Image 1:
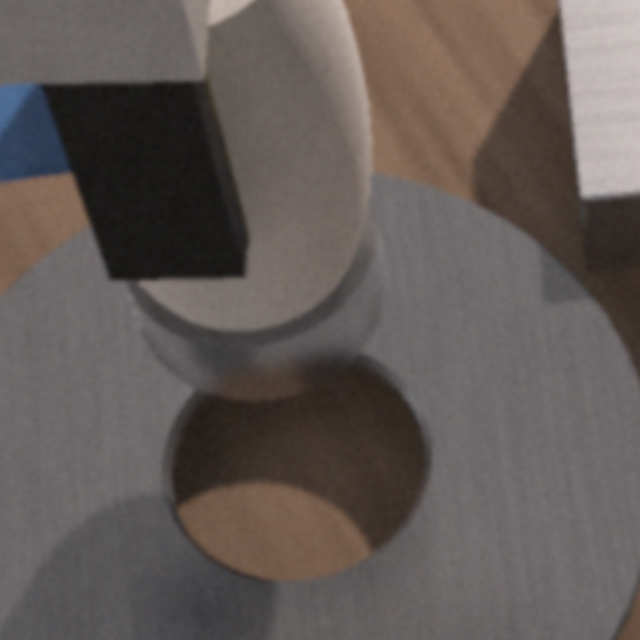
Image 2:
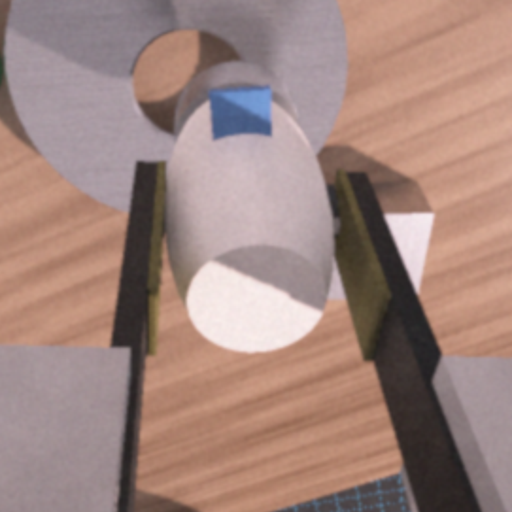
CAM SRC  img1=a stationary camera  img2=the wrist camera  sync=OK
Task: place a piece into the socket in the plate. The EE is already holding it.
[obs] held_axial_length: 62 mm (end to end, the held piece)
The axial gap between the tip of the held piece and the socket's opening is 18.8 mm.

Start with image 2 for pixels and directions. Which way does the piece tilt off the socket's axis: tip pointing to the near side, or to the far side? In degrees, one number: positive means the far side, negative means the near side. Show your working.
If it were straight, the piece would be seen about 25° from end-on
It's seen about 25° from end-on
Its rear end leans 25 - 25 = 0°
So: 0

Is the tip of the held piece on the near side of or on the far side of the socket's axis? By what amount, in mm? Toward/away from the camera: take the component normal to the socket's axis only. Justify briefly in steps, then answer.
Image 2: tip at (235, 117), socket at (190, 88)
Image 1: tip at (263, 295), socket at (297, 460)
Let g be the gap along the axis, d the offset away from image 2's camera, and s the offset to the right in image 2
s ≈ 10.0 mm
In image 2 it looks 6.0 mm out along the axis: 0.38 g + 0.92 d - 0.07 s = 6.0
In image 1 it looks 17.5 mm out along the axis: 0.46 g - 0.15 d + 0.88 s = 17.5
Solving: g = 18.8 mm, d = -0.5 mm
So: 0.5 mm to the near side
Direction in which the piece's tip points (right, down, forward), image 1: [0.00, 0.51, 0.86]
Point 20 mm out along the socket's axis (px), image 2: (189, 124)
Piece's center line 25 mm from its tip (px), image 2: (242, 174)
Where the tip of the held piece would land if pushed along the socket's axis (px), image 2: (231, 83)
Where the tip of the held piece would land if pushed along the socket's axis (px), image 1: (285, 379)

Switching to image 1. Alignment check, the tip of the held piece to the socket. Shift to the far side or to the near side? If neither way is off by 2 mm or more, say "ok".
Near side

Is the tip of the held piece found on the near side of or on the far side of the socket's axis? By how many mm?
10.0 mm to the far side
